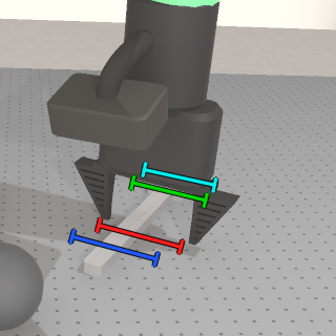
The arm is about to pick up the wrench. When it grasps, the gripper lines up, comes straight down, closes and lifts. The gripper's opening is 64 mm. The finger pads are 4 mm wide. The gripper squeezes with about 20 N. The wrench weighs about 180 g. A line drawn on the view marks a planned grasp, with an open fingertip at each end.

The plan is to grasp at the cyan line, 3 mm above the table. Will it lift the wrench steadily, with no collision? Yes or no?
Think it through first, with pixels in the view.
Open fingertips: (144, 169) and (214, 184)
Way in: clear.
Between the pads: nothing. They close 4 mm to the side of it.
Answer: No
